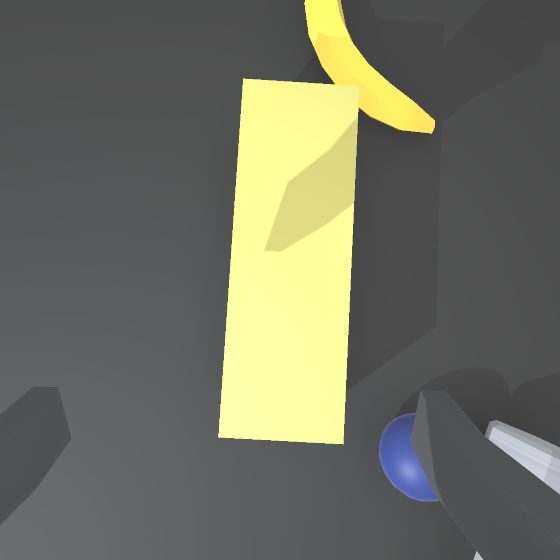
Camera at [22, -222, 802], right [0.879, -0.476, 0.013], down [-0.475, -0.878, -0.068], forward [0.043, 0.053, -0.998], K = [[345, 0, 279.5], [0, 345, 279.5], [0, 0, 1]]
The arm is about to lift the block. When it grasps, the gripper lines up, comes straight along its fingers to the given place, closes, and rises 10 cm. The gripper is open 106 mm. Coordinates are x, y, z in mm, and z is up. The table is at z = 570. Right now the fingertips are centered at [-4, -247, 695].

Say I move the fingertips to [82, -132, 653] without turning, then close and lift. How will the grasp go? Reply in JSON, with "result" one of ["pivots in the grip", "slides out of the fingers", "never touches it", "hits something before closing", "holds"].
{"result": "never touches it"}

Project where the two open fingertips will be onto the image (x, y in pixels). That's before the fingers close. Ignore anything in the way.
[182, 62] and [416, 67]

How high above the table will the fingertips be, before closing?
83 mm

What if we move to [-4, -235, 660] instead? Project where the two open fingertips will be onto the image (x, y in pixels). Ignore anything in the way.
[104, 361] and [366, 363]

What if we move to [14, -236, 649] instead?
[154, 338] and [394, 341]

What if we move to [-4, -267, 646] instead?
[153, 419] and [393, 421]

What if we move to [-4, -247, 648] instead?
[130, 379] and [372, 382]

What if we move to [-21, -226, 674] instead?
[32, 368] and [324, 371]

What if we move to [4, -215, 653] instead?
[109, 307] and [355, 310]

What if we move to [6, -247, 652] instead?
[147, 370] and [394, 372]

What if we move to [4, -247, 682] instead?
[108, 390] and [419, 393]
